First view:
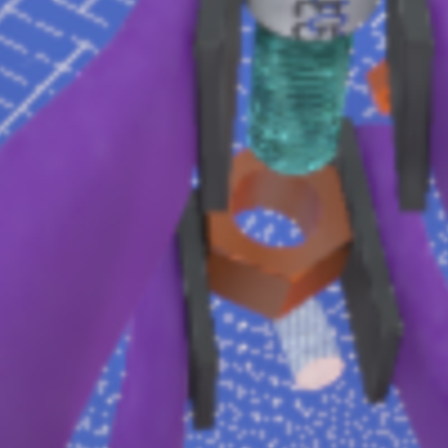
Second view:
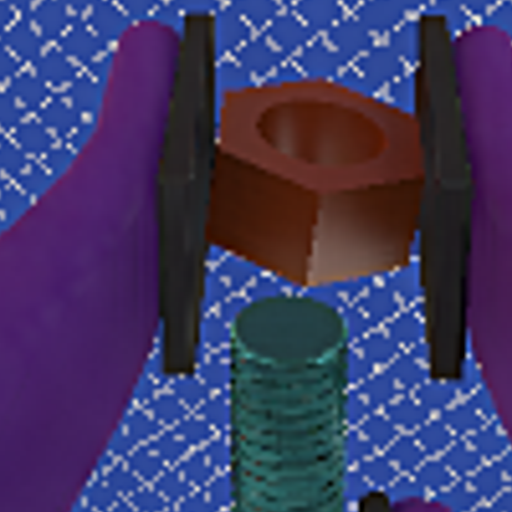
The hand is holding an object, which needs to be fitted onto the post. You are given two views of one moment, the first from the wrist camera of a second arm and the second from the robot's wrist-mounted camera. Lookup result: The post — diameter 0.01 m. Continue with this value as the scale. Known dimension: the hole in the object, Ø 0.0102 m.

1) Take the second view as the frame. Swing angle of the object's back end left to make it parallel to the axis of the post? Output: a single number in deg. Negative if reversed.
+7.6
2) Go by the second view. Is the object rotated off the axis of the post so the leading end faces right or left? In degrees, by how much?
left, 7.6 deg
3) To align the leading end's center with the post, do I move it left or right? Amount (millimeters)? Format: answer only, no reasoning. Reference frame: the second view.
left, 1.4 mm
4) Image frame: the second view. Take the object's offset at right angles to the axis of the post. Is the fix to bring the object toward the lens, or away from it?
Away from the lens, 1.6 mm.
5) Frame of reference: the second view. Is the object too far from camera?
No
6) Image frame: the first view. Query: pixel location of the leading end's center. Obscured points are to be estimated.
(277, 206)
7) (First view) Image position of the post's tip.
(292, 137)
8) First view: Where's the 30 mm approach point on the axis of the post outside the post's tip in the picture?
(277, 281)
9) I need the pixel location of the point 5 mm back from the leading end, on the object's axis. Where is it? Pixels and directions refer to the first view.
(268, 231)
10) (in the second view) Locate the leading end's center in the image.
(306, 224)
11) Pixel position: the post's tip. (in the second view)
(289, 325)
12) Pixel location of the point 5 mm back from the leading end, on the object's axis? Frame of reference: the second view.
(315, 170)
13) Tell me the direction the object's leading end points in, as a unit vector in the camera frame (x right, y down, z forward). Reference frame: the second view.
[-0.13, 0.92, 0.37]
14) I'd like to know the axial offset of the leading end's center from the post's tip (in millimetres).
10.7 mm
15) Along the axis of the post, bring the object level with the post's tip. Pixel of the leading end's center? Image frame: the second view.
(305, 337)
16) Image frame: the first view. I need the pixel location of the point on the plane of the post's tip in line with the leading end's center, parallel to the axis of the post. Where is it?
(282, 151)
